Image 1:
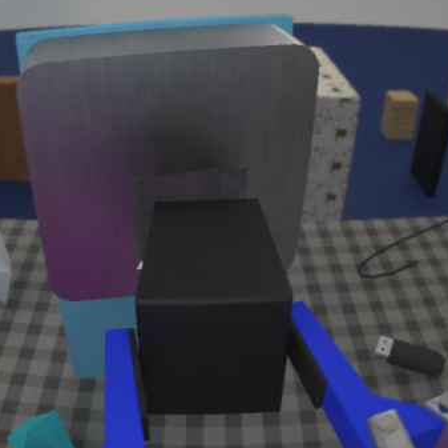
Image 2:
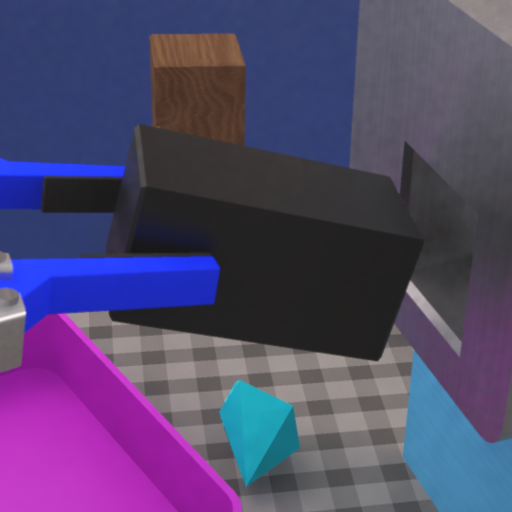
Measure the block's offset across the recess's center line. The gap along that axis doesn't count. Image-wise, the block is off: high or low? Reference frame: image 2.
Low

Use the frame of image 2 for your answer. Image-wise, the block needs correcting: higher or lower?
Higher

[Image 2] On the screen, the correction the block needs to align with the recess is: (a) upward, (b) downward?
(a) upward

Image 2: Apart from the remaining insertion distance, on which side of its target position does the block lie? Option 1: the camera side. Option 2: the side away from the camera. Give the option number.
1

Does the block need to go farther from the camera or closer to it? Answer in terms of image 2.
Farther from the camera, by 1.5 mm.

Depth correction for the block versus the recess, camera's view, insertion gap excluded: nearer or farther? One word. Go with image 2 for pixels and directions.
farther

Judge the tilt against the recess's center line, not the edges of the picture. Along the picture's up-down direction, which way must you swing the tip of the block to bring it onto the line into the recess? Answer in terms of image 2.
Upward

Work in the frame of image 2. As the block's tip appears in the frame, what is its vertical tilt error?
Tip tilted down

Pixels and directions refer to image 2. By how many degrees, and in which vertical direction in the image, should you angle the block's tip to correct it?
18.6° up
